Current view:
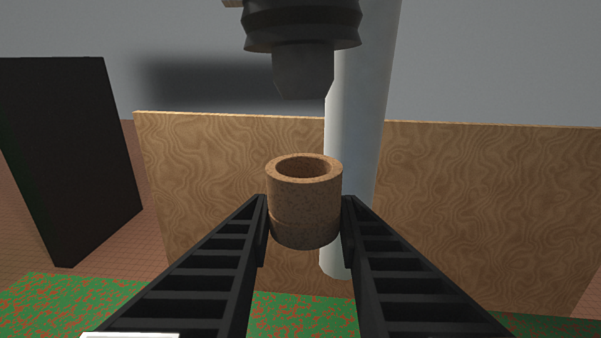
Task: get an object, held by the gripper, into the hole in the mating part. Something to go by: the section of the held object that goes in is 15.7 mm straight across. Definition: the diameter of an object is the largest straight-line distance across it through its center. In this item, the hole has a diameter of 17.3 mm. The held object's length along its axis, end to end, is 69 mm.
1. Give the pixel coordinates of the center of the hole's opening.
[304, 166]
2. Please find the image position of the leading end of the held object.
[304, 98]
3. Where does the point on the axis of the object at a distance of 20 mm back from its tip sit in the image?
[301, 11]
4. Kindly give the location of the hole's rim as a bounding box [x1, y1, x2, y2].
[276, 156, 331, 177]
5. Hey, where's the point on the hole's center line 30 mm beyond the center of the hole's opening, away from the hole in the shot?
[302, 60]
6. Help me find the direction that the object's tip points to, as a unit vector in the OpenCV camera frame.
[0.04, 0.94, 0.33]
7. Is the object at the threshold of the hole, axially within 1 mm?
No
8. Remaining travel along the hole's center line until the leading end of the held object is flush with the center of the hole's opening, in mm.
21.0 mm
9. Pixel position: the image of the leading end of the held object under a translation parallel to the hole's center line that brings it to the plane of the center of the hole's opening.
[305, 171]
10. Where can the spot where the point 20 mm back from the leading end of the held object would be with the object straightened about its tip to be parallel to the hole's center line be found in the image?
[303, 10]
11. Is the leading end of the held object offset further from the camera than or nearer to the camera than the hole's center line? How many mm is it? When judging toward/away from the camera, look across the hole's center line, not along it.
Nearer, 3.9 mm
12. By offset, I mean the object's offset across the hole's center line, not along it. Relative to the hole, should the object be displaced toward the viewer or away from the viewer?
Away from the viewer
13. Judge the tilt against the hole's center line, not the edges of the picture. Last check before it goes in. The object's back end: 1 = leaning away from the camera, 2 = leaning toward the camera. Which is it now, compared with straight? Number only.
1
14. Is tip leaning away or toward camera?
toward
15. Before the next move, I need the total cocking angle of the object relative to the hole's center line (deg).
5 degrees
